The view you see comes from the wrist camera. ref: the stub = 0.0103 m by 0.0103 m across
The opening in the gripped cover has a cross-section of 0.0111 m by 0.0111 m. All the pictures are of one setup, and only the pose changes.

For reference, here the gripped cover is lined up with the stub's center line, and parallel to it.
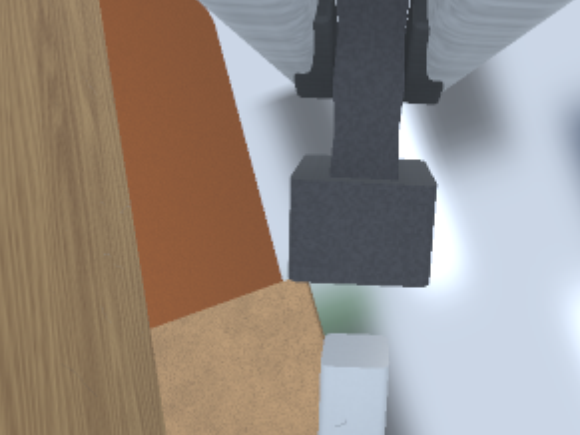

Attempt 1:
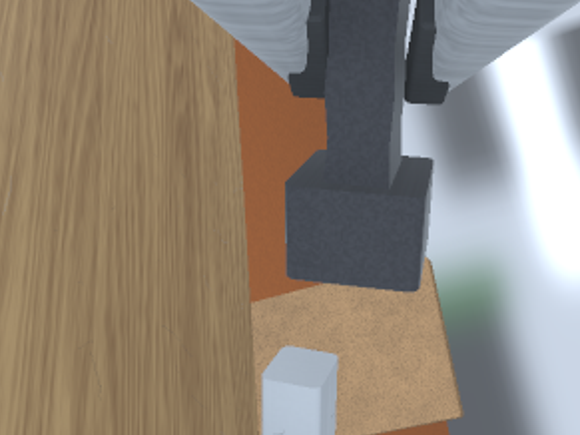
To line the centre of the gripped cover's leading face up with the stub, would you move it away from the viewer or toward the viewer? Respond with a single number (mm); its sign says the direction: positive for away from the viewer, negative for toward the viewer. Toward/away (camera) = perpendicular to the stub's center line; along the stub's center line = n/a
1.0
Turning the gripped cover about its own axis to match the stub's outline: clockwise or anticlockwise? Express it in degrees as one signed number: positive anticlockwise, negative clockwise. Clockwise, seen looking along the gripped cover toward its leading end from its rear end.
-5
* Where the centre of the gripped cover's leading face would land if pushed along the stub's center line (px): [357, 369]
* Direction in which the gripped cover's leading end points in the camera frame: [-0.04, 0.94, 0.33]

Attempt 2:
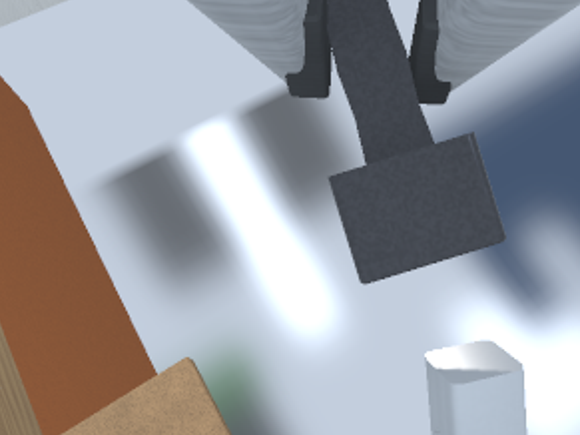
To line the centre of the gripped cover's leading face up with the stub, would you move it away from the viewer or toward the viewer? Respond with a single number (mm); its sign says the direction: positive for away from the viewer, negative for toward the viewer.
-6.8
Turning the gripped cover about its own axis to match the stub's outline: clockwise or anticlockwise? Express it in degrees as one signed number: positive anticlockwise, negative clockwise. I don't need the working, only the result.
16
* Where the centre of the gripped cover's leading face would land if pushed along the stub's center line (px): [435, 340]
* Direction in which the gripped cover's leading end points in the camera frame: [0.29, 0.96, 0.01]

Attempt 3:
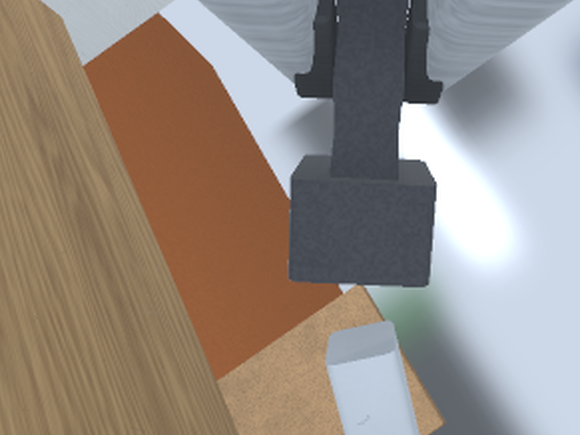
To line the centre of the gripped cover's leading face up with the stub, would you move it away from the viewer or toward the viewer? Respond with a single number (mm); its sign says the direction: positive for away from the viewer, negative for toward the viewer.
-3.2
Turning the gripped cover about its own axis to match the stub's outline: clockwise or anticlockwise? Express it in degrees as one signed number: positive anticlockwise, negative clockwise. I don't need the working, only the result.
0
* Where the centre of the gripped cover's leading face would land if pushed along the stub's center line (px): [376, 327]
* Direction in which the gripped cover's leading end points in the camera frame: [-0.06, 0.97, 0.22]

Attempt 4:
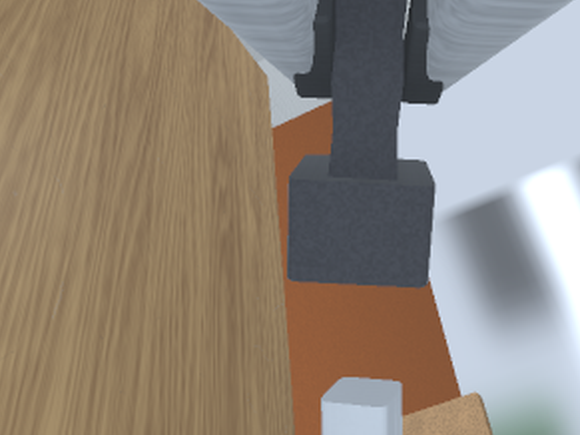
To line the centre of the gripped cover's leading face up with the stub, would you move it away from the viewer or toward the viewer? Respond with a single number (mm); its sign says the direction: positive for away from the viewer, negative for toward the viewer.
0.1
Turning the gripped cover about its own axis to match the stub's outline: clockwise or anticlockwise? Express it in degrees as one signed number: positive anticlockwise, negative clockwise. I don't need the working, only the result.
-17
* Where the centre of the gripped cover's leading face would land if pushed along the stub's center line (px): [362, 391]
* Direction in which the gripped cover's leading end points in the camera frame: [-0.06, 0.97, 0.22]

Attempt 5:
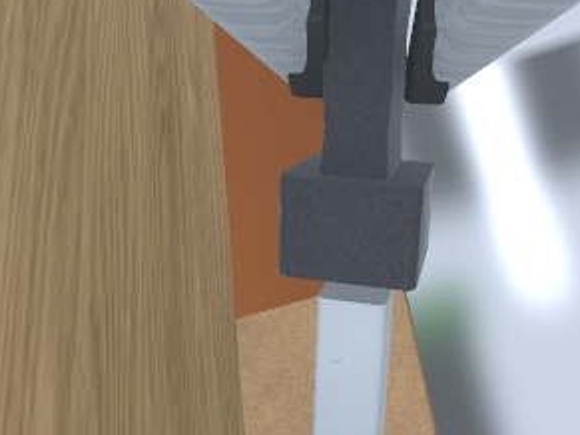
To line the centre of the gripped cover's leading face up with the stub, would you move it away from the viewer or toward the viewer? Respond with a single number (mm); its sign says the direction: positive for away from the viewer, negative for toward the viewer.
0.2
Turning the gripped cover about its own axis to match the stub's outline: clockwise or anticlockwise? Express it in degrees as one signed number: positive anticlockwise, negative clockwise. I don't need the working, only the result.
0
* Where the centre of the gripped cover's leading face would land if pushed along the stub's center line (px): [357, 288]
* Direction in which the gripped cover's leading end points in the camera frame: [-0.06, 0.97, 0.22]

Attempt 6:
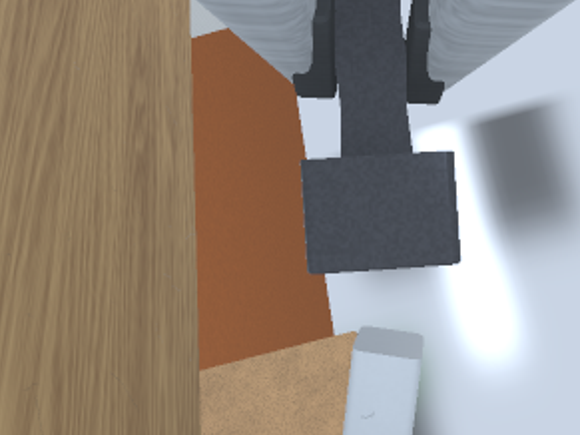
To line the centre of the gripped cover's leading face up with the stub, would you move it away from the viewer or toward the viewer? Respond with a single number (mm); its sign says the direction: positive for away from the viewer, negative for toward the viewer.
6.1
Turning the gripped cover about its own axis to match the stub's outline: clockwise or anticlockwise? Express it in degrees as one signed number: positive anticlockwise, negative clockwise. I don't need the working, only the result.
-8
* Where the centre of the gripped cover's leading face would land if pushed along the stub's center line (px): [371, 356]
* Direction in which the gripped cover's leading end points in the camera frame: [0.07, 1.00, -0.01]

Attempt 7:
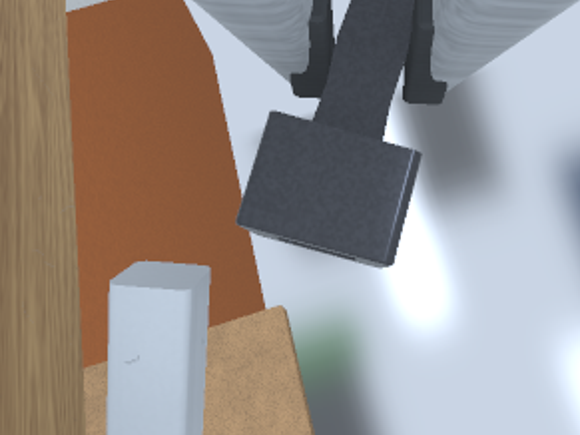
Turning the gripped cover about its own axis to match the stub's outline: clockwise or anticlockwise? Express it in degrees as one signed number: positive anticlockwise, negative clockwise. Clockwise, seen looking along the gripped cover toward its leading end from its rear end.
0
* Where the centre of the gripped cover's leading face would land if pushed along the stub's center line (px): [313, 284]
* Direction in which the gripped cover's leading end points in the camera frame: [-0.26, 0.95, -0.17]
